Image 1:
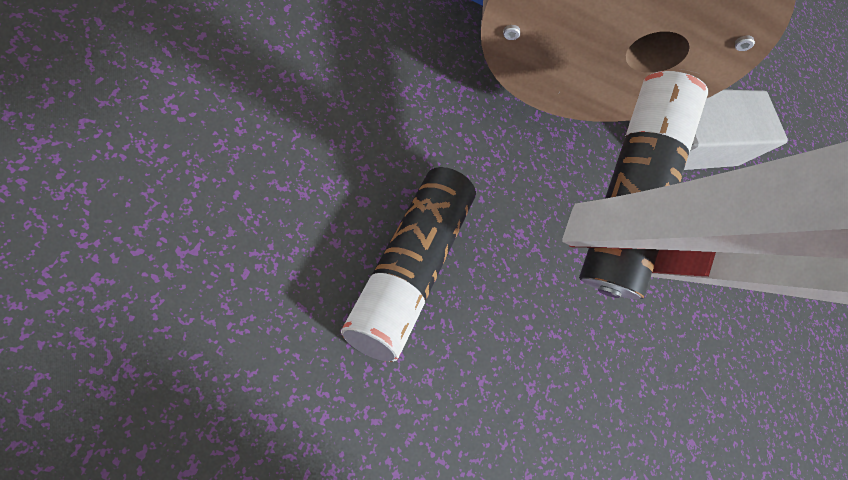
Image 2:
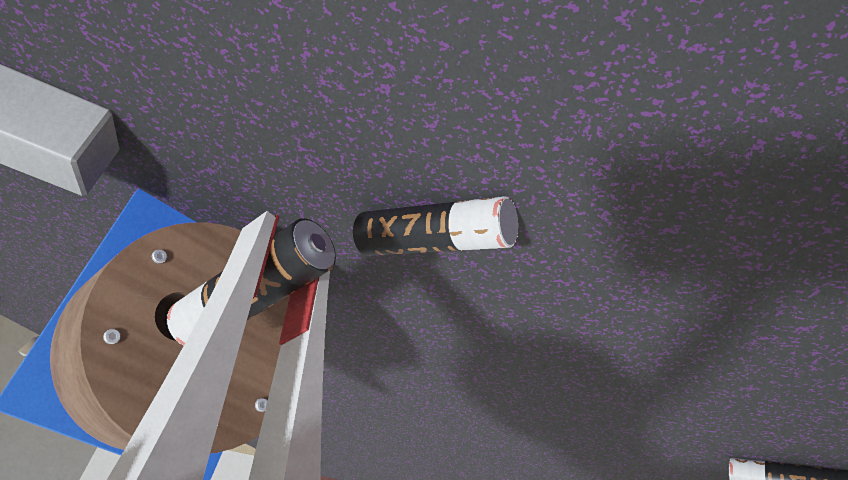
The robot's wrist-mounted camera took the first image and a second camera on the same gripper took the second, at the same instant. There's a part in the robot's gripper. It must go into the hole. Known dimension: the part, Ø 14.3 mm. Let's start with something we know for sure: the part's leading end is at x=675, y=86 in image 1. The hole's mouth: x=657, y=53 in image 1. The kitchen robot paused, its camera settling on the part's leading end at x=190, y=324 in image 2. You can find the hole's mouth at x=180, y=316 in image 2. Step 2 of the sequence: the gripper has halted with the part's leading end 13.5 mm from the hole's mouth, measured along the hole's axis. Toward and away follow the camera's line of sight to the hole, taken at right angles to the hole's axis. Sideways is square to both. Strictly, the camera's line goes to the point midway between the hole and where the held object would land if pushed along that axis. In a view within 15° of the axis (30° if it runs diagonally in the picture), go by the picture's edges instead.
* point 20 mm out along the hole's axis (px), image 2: x=205, y=304
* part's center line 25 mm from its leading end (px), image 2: x=248, y=287
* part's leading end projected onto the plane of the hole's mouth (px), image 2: x=174, y=331
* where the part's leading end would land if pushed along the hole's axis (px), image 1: x=671, y=40
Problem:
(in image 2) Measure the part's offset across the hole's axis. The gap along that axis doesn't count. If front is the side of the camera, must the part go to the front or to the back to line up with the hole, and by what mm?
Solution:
To the back, 3.5 mm.
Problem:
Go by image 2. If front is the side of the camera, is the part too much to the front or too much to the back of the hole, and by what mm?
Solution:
Too much to the front, 3.5 mm.
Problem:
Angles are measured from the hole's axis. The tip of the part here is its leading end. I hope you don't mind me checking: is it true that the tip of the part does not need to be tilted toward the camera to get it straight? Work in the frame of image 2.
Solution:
Yes
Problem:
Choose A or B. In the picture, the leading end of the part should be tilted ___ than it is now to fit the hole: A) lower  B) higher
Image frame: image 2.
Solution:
B
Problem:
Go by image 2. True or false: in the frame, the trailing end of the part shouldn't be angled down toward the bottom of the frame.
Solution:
False
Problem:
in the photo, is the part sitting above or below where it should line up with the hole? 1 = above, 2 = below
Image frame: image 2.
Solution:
2
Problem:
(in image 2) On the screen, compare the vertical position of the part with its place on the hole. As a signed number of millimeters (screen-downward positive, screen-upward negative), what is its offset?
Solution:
+3.3 mm
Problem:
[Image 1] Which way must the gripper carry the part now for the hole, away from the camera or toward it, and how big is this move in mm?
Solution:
Away from the camera, 3.4 mm.
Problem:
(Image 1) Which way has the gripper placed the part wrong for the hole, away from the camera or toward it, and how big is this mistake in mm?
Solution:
Toward the camera, 3.4 mm.
